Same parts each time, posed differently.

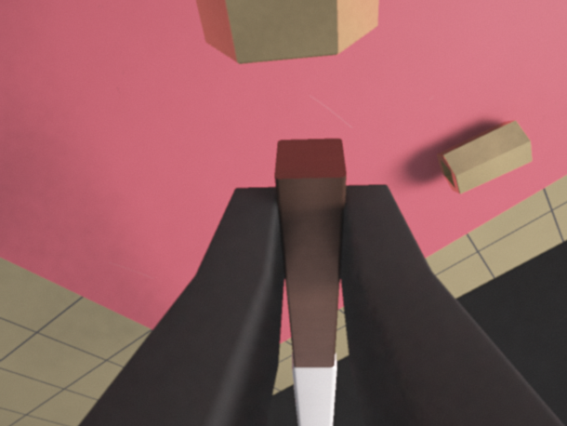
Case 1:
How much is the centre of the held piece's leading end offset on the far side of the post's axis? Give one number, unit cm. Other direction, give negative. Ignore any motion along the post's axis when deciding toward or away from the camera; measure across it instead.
0.3
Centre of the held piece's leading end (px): (290, 36)

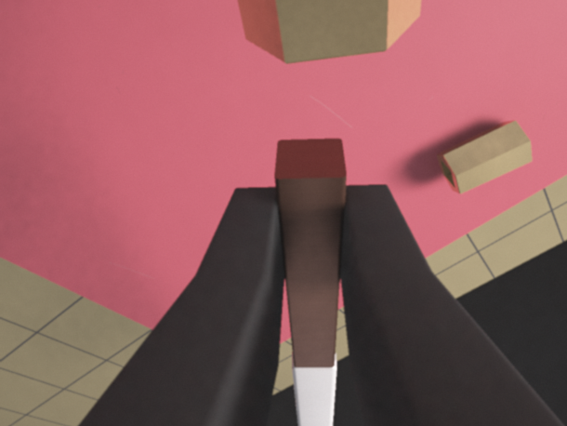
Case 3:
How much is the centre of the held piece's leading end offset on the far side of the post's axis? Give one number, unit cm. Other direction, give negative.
0.3
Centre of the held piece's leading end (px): (330, 29)

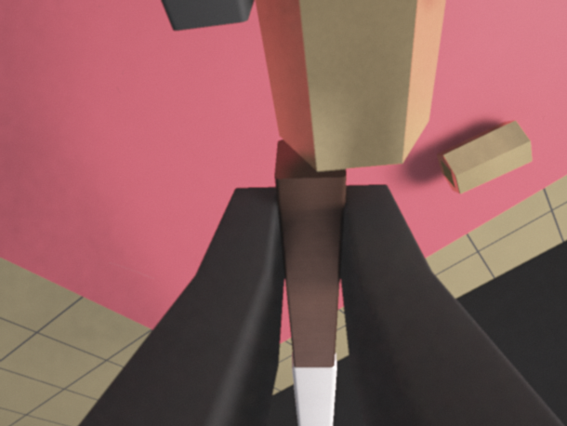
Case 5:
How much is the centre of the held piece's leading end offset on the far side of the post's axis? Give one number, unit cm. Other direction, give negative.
0.2
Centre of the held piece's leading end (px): (352, 129)

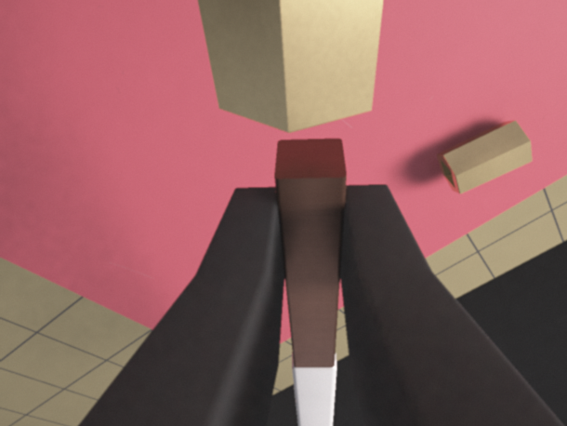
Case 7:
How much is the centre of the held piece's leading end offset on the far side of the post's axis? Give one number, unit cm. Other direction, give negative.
0.0
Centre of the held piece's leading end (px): (298, 91)
